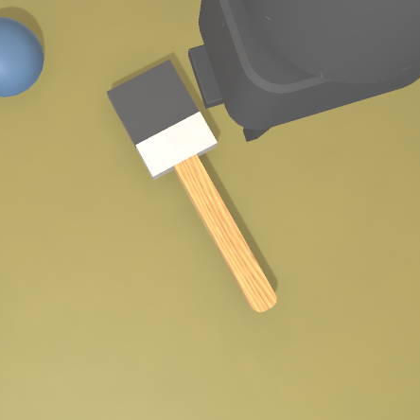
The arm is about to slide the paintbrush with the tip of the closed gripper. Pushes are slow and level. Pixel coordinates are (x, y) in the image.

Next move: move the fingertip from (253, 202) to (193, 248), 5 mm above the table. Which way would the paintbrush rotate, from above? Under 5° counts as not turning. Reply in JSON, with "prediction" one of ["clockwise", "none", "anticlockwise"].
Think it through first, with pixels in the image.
In the image, it goes mostly left.
The center of mass is at (185, 163).
The push's line passes below the center of mass.
Pushing left, below the center of mass, turns it clockwise.
Answer: {"prediction": "clockwise"}
